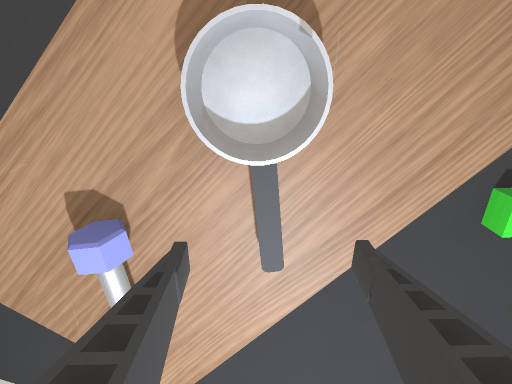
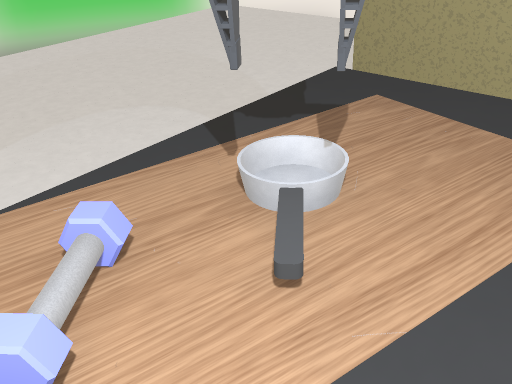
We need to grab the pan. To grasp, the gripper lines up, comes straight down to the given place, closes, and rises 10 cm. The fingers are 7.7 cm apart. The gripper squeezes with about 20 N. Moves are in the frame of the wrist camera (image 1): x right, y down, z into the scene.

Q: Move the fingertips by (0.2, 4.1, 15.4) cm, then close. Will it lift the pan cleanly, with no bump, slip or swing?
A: No
